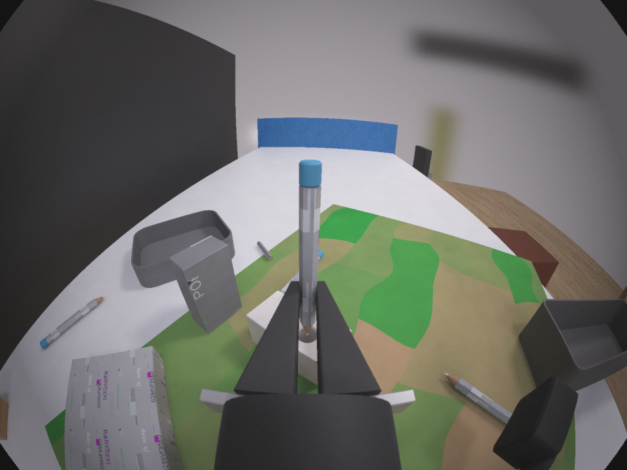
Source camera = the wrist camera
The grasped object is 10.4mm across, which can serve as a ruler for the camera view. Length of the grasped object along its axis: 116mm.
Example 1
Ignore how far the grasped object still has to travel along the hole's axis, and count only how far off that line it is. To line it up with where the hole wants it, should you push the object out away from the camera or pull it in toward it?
Push out

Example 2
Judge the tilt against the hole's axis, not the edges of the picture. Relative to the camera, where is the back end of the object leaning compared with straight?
Away from the camera

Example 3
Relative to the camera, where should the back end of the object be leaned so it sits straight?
Toward the camera
